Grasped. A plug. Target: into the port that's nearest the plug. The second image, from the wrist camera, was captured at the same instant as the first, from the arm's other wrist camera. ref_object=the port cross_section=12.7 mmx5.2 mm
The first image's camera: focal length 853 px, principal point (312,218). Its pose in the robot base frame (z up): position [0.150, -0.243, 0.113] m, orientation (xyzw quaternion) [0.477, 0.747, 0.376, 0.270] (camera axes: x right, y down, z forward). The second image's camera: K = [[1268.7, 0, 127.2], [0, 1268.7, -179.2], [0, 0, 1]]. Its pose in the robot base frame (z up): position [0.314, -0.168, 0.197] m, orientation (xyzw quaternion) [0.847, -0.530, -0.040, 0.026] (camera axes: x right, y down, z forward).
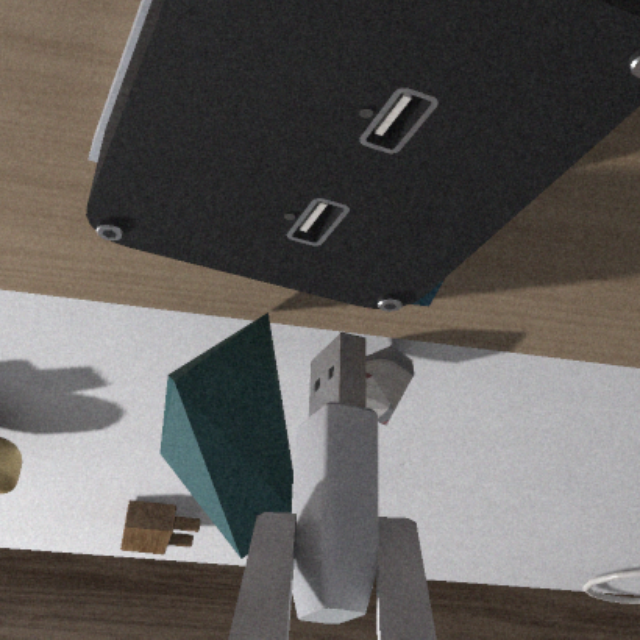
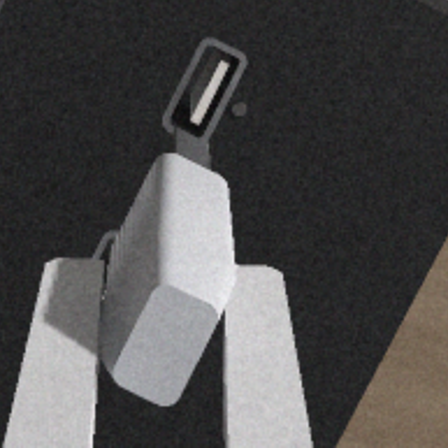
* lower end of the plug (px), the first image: (337,349)
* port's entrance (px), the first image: (317,222)
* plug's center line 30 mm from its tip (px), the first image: (333,541)
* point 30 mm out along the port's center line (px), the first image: (309,375)
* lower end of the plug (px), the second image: (170,178)
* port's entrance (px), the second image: (204,91)
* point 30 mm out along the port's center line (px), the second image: (209,169)
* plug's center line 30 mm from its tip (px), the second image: (166,294)
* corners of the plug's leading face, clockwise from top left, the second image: (175,126), (209,142), (165,231), (131,214)
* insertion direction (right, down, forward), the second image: [0.04, -0.09, 1.00]
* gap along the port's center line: 26.5 mm
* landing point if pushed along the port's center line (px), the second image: (171,108)
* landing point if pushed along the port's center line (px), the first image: (341,215)

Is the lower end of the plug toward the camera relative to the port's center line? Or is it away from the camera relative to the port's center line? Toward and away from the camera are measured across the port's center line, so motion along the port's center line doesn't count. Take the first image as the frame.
toward

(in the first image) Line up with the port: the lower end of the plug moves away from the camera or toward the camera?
away

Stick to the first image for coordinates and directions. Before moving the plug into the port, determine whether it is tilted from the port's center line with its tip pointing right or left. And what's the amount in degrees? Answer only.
0 degrees

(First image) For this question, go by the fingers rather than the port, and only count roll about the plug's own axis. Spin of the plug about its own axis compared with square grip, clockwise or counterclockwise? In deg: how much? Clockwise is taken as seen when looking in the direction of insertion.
clockwise, 24 degrees

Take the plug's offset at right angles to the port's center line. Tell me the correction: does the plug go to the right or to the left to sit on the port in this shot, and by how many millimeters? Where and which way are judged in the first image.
To the left, 4.4 millimeters

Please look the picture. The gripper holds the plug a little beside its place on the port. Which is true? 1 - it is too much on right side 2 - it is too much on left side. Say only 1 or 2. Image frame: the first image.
1

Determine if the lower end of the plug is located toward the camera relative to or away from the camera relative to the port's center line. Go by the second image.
away

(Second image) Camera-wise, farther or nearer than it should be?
Farther

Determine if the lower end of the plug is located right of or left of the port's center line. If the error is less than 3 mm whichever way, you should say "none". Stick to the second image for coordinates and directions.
left

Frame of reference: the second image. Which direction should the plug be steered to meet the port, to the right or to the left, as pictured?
It should be steered to the right.
